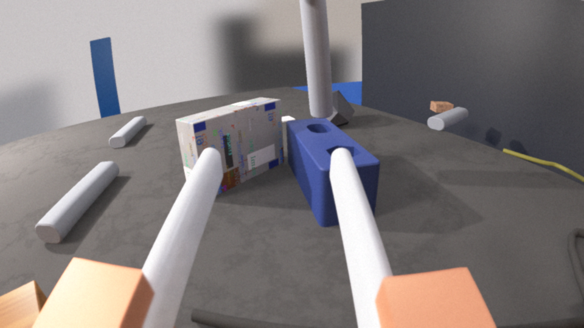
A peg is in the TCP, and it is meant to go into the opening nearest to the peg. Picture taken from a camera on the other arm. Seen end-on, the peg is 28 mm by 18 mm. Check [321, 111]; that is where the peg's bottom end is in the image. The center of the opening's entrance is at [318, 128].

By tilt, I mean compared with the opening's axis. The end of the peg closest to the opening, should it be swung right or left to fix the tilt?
It should be swung left.
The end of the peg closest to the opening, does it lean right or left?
It leans right.
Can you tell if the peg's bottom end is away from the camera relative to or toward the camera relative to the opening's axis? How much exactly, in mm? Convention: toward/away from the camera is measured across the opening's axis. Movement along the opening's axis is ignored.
Unclear from this view: probably between 11.0 mm toward and 2.0 mm away. A closer look or another angle would help.
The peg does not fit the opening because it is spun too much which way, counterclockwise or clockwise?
clockwise
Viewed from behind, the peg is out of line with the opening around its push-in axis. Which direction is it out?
Clockwise
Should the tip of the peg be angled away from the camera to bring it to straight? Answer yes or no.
no
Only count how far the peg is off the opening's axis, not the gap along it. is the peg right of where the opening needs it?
yes
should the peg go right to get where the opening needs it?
no
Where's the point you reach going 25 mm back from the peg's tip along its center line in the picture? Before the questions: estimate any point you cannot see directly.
[319, 82]
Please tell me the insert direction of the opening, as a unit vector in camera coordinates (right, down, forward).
[0.04, 0.92, 0.38]
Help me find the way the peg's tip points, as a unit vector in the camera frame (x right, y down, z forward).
[0.11, 0.83, 0.54]
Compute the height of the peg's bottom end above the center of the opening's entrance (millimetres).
16.6 mm
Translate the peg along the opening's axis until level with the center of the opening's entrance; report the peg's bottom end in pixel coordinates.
[321, 131]
